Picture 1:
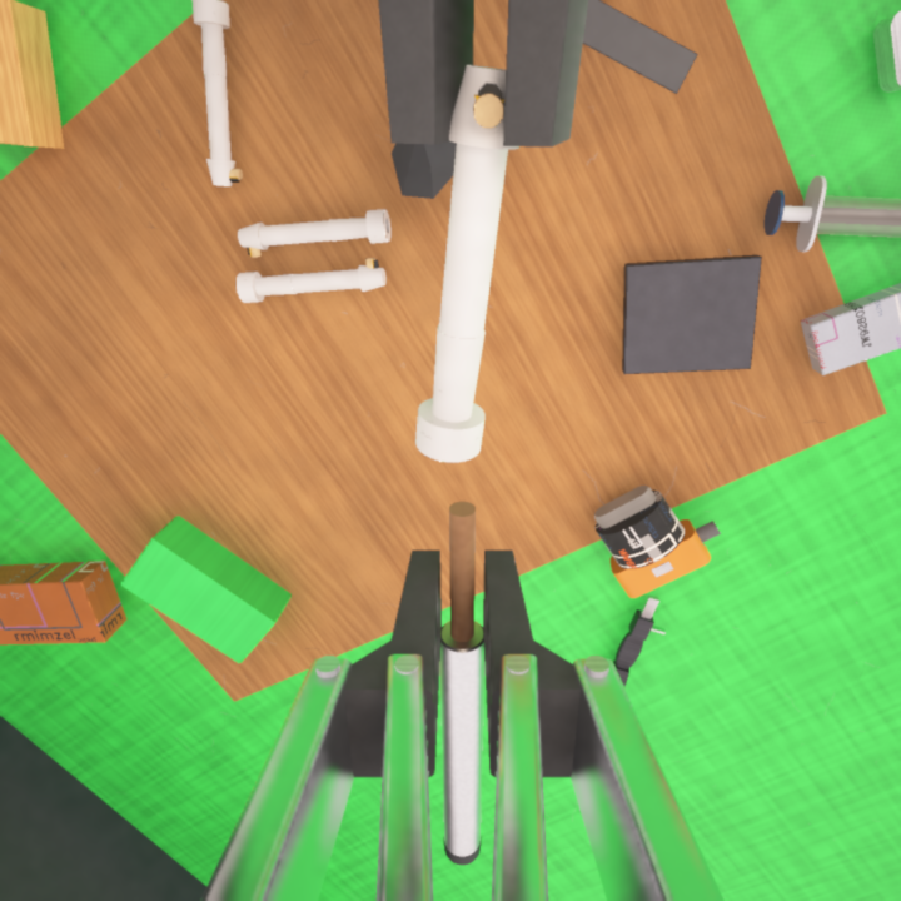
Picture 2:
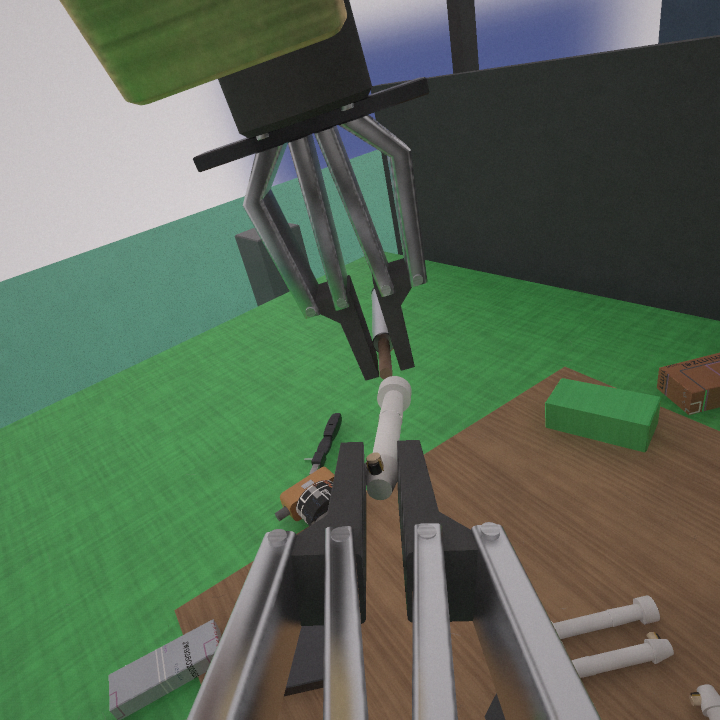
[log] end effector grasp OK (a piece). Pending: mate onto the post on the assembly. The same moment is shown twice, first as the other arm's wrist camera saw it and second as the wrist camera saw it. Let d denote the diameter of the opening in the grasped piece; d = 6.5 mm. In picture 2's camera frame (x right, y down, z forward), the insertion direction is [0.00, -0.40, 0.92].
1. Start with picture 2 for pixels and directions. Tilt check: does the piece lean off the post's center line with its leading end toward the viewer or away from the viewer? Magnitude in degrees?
Away, 0.7°

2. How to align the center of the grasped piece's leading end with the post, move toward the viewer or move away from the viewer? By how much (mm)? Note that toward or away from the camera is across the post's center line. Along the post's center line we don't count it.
Toward, 1.3 mm

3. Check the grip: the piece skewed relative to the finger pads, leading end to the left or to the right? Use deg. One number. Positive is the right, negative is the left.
6.6

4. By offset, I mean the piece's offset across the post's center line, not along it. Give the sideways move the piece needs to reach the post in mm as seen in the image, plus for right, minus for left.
-3.4 mm

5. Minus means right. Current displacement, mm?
-3.4 mm
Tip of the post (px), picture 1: (462, 508)
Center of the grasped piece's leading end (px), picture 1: (448, 445)
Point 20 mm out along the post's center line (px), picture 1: (462, 430)
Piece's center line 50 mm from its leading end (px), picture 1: (475, 202)
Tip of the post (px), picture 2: (385, 373)
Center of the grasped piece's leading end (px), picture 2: (395, 390)
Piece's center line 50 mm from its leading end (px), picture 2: (385, 454)
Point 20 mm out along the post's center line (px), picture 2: (387, 393)
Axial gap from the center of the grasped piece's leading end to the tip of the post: 15.5 mm
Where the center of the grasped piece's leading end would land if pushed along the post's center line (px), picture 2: (393, 375)
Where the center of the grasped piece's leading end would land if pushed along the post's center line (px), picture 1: (448, 503)

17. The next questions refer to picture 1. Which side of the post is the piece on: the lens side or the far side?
the far side

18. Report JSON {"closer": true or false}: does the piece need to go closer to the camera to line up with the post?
{"closer": true}
